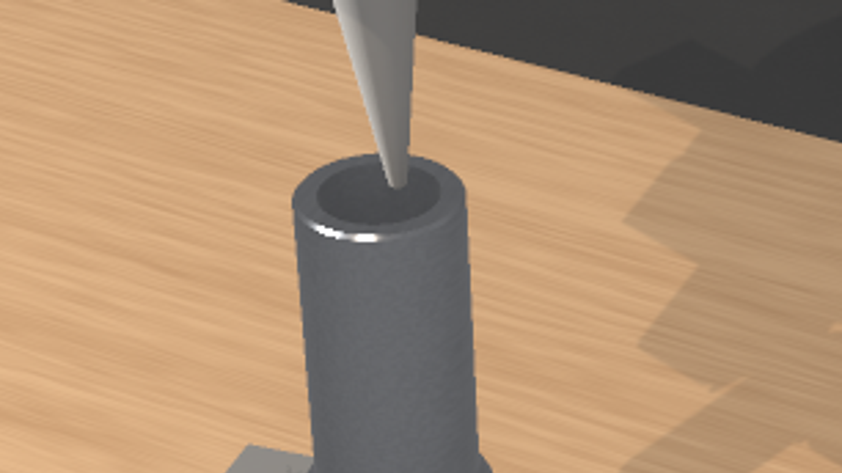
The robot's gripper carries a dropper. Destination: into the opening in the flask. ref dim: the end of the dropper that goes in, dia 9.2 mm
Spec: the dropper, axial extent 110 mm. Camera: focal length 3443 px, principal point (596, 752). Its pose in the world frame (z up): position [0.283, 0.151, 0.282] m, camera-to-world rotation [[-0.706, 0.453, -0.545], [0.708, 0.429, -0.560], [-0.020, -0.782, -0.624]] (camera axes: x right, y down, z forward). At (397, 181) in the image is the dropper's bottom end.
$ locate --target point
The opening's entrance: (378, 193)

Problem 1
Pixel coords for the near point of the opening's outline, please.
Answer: (380, 224)

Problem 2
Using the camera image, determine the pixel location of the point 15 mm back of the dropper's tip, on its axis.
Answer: (383, 68)

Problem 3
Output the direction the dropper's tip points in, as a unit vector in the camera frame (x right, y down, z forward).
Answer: [0.04, 0.57, 0.82]

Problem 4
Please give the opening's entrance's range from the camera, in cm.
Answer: 33.8 cm

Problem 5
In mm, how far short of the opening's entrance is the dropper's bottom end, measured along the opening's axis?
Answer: 1 mm

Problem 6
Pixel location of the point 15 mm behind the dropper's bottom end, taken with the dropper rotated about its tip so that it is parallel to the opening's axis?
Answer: (389, 39)

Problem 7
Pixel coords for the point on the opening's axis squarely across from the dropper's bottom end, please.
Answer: (378, 181)

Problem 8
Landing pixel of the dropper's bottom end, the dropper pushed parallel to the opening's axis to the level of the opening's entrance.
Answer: (398, 193)

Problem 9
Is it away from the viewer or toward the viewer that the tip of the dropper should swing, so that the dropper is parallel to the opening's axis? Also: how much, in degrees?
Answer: 17° toward

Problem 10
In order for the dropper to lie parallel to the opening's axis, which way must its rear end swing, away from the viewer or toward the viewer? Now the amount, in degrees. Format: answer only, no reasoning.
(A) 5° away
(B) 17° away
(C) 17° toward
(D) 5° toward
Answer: B

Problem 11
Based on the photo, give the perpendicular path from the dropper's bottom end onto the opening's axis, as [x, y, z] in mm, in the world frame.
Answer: [1.3, -1.4, 0.0]

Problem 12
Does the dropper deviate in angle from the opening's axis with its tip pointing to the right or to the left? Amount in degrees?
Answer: 2° right

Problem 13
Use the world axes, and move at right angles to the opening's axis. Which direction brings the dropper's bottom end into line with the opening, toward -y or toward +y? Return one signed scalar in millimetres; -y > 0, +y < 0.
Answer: 1

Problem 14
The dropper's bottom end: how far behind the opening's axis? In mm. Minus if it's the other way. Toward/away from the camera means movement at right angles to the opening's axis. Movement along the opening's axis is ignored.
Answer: 0

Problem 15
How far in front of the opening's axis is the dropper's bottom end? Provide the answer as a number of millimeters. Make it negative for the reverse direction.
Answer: 0

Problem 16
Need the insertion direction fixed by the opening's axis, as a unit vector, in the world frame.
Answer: [0.00, 0.00, -1.00]

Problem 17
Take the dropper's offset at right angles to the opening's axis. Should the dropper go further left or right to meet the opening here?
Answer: left

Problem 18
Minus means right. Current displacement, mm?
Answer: -2 mm
